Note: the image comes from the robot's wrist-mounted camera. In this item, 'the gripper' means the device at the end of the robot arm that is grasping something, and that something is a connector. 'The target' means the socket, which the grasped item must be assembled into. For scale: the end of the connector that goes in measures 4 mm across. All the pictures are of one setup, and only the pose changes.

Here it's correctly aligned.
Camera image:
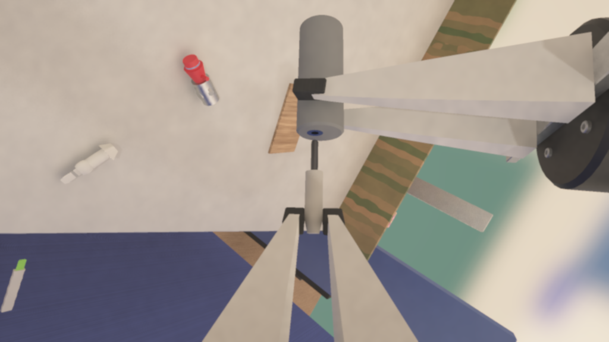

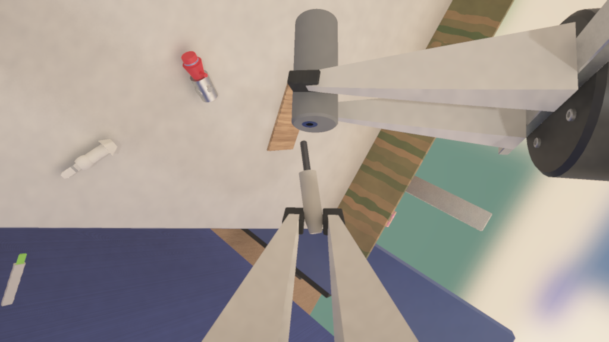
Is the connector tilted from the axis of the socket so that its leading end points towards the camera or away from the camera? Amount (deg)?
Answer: 0°
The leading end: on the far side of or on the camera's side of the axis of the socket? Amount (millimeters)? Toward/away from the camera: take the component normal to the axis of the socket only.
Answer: camera's side, 1.9 mm
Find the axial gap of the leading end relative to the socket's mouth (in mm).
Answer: 11.1 mm

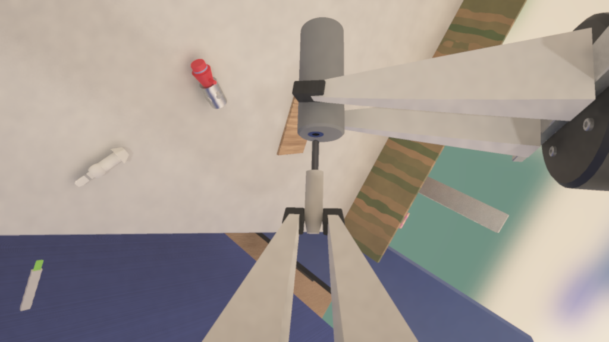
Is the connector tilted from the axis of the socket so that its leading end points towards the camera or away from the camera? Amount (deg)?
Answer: 0°
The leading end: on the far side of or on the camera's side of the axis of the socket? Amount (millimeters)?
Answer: camera's side, 1.3 mm
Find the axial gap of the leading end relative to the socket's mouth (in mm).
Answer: 4.3 mm

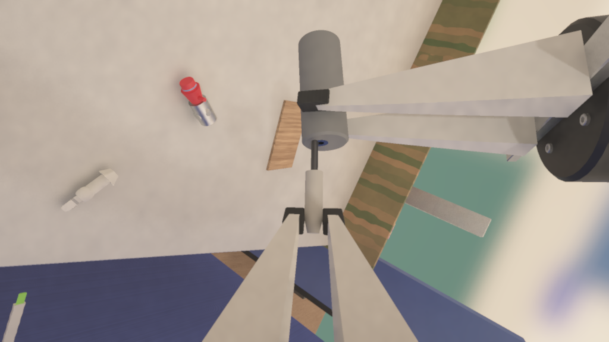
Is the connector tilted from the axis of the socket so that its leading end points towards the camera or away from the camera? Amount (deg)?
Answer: towards, 3°
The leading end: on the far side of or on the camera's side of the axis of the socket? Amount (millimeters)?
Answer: camera's side, 4.6 mm
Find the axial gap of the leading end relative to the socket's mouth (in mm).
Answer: 0.3 mm
